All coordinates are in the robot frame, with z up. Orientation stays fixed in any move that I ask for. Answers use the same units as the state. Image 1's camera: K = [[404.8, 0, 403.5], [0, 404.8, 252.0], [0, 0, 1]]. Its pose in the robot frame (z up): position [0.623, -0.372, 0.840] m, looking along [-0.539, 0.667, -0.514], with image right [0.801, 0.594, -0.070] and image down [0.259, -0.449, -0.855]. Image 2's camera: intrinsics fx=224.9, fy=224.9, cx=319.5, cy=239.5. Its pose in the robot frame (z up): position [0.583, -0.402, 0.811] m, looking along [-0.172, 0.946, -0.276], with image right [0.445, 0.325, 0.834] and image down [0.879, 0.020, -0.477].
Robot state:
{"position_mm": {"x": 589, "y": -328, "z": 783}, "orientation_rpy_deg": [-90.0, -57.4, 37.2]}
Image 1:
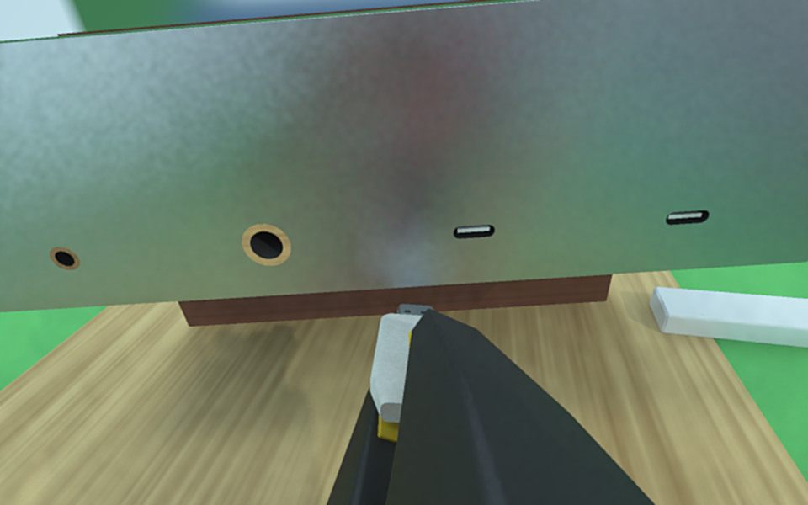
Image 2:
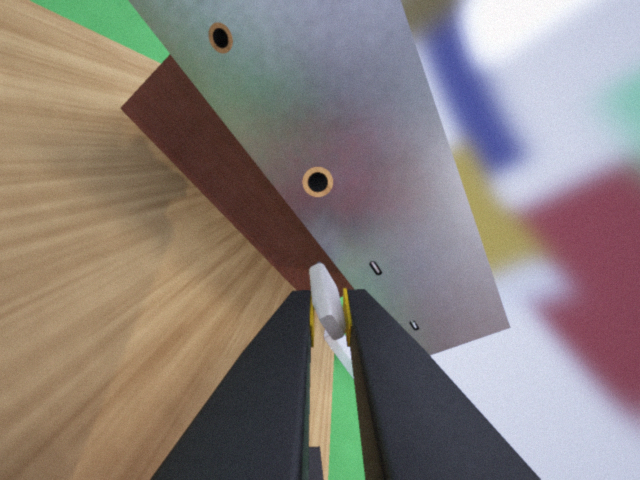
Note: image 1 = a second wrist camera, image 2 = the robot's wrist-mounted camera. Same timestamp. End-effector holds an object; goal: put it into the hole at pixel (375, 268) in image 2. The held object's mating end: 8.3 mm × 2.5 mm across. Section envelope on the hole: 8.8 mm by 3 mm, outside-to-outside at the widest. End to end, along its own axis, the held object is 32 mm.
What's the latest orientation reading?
[-90.0, -57.4, 37.2]

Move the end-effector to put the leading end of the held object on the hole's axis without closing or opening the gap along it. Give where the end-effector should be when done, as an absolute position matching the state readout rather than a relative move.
{"x": 600, "y": -320, "z": 802}
